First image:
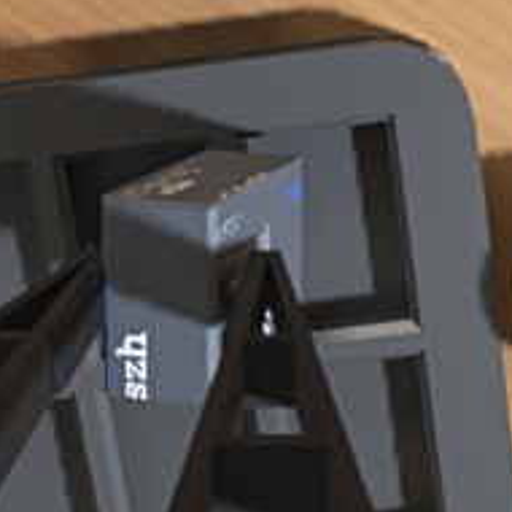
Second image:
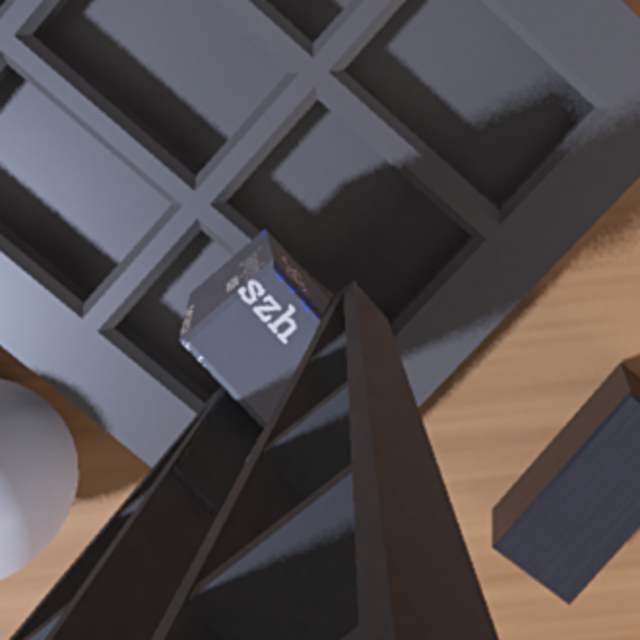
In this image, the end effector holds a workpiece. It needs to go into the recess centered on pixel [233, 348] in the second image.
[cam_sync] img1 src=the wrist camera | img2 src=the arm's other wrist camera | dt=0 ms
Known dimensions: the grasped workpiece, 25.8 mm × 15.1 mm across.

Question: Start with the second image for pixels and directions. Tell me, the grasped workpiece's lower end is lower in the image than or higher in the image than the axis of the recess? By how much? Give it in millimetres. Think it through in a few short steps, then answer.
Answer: Leading end at [283, 320], recess at [233, 348]
Gap along the axis ≈ 4.3 mm
Pushed straight in, it lands at [287, 312]
Its miss has a component of 35.7 px up in the image
Scale that way ≈ 5.9 px/mm
Offset = 35.7 / 5.9 = 6.1 mm
Answer: Higher, 6.1 mm
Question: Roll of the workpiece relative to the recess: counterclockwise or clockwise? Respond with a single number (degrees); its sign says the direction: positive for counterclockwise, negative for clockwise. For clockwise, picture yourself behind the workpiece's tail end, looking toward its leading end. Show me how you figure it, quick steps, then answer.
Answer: Across its leading end, its midline runs from [250, 349] to [315, 291]
Matched to the recess, that would run from [254, 353] to [311, 287]
So it's rolled about 8° clockwise
Answer: -8
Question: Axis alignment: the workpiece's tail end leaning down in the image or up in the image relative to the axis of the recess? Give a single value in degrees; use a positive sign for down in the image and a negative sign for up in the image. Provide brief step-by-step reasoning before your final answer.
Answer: Leading end at [283, 320]
30 mm back along its center line: [293, 363]
If it were straight, that would be at [242, 390]
The difference has a component of 23.7 px up in the image
At about 7.21 px/mm, that's 23.7 / 7.21 = 3.3 mm
Its tail end leans asin(3.3 / 30) = 6° that way, so its leading end points down in the image
Answer: -6
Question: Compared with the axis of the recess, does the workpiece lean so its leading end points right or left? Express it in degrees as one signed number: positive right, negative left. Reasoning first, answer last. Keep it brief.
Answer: Leading end at [283, 320]
30 mm back along its center line: [293, 363]
If it were straight, that would be at [242, 390]
The difference has a component of 50.6 px right
At about 7.6 px/mm, that's 50.6 / 7.6 = 6.7 mm
Its tail end leans asin(6.7 / 30) = 13° that way, so its leading end points left
Answer: -13
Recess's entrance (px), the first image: [328, 233]
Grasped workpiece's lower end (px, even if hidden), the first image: [256, 234]
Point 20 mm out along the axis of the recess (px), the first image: [322, 276]
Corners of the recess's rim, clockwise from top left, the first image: [241, 141], [385, 123], [411, 323], [273, 340]
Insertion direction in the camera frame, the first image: [0.00, -0.19, 0.98]
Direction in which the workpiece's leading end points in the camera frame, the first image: [0.24, -0.13, 0.96]
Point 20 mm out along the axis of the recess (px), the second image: [202, 393]
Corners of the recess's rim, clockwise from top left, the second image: [198, 231], [355, 365], [266, 459], [110, 330]
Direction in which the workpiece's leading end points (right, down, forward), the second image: [-0.22, -0.08, 0.97]
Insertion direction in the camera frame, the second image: [0.00, -0.19, 0.98]
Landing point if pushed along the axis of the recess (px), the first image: [259, 226]
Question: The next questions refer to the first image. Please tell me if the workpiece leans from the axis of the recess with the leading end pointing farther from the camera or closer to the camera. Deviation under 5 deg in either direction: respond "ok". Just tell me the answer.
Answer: ok
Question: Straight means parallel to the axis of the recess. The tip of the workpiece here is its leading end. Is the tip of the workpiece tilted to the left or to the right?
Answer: The tip is tilted to the right.
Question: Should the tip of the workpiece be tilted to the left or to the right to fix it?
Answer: The tip should be tilted to the left.
